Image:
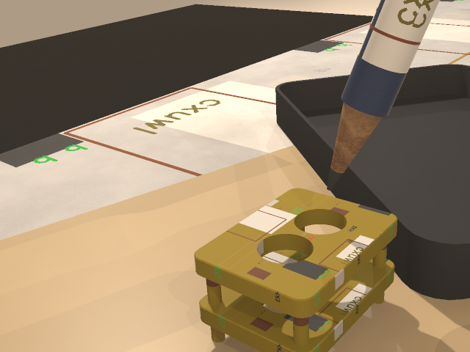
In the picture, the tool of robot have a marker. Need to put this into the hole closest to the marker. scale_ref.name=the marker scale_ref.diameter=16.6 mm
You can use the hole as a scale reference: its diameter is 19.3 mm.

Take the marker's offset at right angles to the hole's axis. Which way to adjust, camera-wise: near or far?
Far.

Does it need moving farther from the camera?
Yes.

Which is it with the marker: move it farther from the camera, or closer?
Move it farther from the camera, 1.4 mm.

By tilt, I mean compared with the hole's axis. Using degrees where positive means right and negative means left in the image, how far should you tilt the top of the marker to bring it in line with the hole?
-20°

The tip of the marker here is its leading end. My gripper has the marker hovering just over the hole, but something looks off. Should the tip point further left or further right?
Further right.

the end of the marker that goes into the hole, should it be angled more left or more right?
right

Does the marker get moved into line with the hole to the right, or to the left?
left
